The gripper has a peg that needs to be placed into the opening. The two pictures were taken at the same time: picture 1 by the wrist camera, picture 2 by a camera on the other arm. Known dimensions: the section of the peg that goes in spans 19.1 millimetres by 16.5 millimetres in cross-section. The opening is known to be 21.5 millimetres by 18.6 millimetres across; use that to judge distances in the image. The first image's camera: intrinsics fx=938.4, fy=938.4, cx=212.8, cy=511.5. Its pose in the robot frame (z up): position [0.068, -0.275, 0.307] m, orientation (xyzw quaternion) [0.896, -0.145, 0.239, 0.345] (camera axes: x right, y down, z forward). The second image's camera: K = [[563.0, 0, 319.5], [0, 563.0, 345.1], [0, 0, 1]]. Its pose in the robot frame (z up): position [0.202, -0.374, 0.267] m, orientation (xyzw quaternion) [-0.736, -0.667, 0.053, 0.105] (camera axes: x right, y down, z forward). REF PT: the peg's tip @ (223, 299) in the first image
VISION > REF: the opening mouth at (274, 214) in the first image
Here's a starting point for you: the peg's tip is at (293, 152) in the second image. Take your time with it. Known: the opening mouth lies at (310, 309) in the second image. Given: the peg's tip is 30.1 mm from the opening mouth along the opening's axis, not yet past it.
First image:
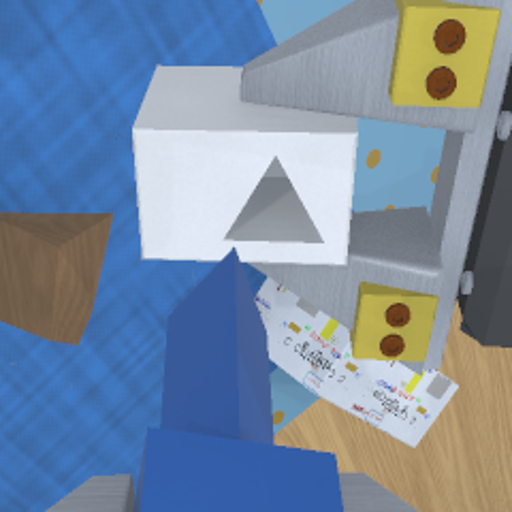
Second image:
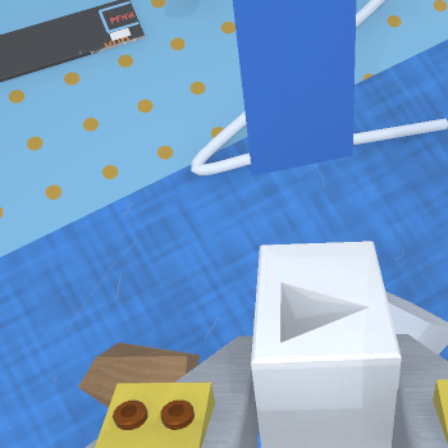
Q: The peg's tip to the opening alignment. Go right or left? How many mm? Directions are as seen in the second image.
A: Right, 2.1 mm

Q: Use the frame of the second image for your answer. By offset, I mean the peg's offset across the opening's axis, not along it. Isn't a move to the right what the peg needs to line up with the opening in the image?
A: Yes

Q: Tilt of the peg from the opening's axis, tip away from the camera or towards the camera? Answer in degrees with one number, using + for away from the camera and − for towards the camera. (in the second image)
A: 5

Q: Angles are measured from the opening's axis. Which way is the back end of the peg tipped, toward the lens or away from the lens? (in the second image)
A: Toward the lens

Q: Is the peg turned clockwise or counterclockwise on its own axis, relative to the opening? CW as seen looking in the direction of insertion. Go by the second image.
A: Clockwise

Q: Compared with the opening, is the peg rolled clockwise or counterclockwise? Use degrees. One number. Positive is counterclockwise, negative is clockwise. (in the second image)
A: -11

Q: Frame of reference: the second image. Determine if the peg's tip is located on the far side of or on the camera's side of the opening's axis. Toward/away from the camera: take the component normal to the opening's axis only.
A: Far side

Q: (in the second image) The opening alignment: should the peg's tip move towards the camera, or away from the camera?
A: Towards

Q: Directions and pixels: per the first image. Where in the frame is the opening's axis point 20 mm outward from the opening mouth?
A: (268, 263)

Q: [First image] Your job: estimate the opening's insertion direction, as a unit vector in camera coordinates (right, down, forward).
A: [0.10, -0.69, 0.71]

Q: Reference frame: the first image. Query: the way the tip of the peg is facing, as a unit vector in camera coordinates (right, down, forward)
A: [0.00, -0.70, 0.71]

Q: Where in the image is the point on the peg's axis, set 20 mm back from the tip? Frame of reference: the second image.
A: (286, 33)

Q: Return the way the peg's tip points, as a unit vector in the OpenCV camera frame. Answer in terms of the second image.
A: [0.02, 0.71, 0.71]

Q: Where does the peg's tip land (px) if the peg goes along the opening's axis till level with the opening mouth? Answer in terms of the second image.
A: (299, 288)

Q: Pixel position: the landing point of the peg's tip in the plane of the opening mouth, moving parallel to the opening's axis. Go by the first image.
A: (236, 222)

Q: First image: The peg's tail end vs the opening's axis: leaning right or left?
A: Right

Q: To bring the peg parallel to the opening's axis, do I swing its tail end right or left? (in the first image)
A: Left
